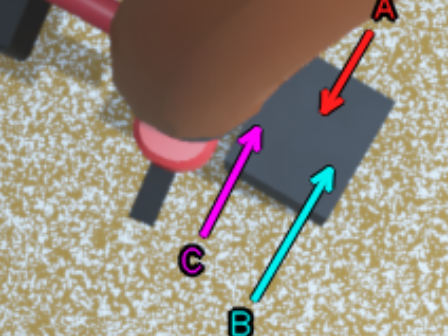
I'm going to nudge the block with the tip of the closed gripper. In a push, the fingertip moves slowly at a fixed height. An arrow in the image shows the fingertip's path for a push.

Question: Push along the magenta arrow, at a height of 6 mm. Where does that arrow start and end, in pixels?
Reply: From (203, 234) to (257, 129)

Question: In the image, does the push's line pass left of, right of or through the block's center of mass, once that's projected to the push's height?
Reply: Left of it

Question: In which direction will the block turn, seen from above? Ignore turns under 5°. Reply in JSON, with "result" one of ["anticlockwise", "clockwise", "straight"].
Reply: {"result": "clockwise"}
